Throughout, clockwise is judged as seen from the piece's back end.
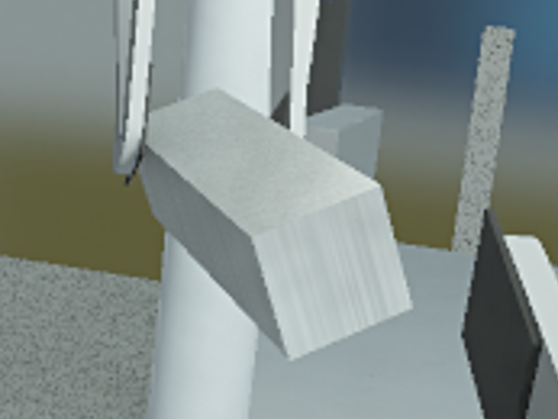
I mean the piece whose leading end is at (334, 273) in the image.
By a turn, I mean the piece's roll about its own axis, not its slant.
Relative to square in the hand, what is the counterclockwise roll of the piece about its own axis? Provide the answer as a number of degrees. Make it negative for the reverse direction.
-30

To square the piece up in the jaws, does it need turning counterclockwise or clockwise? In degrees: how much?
30 degrees counterclockwise
